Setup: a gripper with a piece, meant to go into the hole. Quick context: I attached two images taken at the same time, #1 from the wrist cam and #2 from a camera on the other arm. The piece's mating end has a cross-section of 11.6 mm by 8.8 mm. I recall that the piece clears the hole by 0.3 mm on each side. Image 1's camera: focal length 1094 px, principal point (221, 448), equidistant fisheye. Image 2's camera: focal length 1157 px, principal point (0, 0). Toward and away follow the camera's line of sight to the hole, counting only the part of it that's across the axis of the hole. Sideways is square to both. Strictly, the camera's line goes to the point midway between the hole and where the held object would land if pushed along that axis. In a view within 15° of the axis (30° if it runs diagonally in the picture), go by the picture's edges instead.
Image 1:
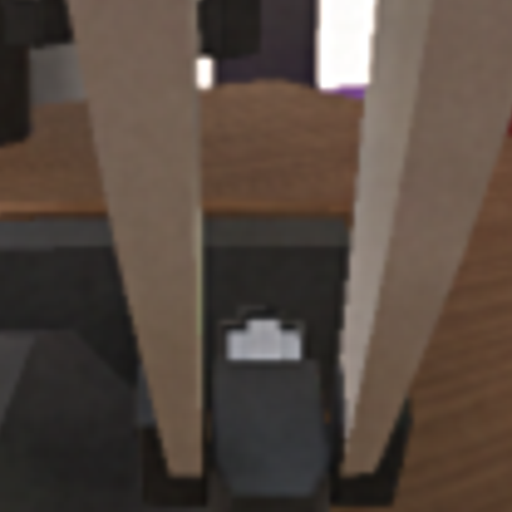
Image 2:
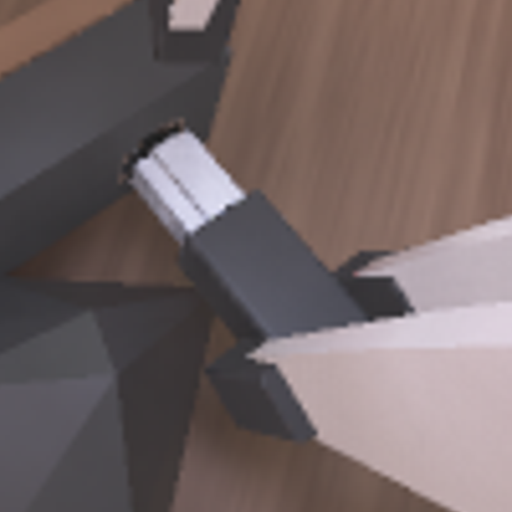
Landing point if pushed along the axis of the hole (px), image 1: (262, 344)
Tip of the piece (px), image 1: (262, 348)
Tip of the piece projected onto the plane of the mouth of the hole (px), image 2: (152, 148)
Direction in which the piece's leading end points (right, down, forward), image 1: [0.01, -0.51, 0.86]
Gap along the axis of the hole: 2 mm
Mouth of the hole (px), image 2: (151, 149)
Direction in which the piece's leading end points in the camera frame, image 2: [-0.56, -0.70, 0.44]
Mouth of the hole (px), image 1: (260, 345)
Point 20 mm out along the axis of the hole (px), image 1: (264, 394)
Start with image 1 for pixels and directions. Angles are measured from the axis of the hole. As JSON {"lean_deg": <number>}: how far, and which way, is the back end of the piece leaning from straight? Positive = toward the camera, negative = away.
{"lean_deg": -3}
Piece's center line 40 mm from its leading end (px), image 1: (269, 476)
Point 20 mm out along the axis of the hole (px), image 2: (229, 237)
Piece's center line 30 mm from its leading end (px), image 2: (276, 297)
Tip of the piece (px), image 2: (158, 155)
